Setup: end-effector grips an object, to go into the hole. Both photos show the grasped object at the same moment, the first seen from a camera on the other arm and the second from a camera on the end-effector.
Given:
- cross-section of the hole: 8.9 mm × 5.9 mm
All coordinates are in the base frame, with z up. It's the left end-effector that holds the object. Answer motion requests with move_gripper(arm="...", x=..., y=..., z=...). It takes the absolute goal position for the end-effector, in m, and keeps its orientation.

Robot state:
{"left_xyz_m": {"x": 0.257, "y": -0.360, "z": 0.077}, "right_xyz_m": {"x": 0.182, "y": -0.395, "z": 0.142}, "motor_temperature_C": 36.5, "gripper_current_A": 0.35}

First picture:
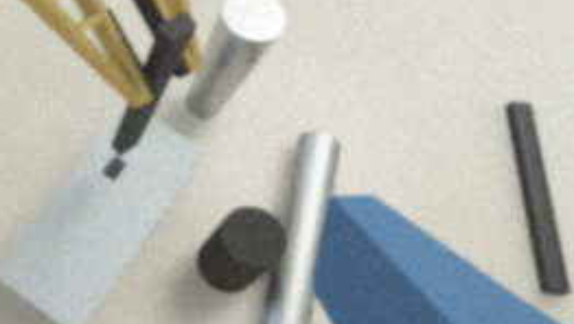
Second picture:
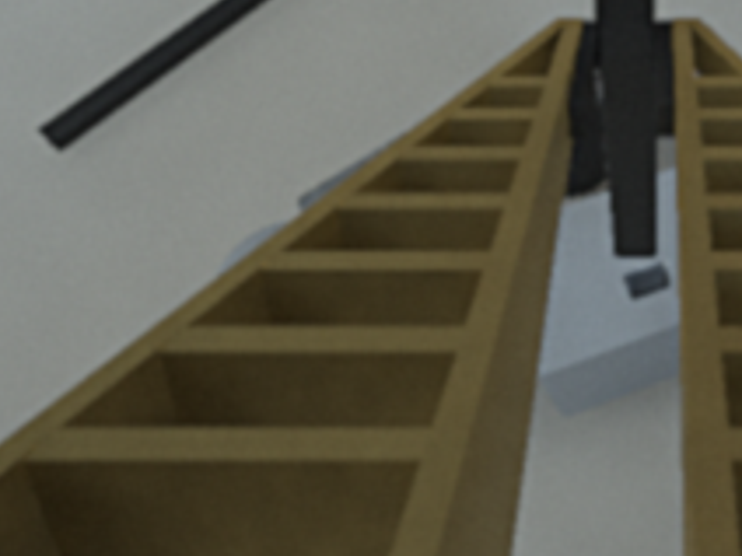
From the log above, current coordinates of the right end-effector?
{"x": 0.182, "y": -0.395, "z": 0.142}
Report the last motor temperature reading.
36.5 C
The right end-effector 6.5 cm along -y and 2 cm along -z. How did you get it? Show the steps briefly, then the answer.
Now at {"x": 0.182, "y": -0.395, "z": 0.142}
Move by {"x": 0.000, "y": -0.065, "z": -0.020}
x: 0.182 + 0.000 = 0.182
y: -0.395 - 0.065 = -0.460
z: 0.142 - 0.020 = 0.122
Final answer: move_gripper(arm="right", x=0.182, y=-0.460, z=0.122)
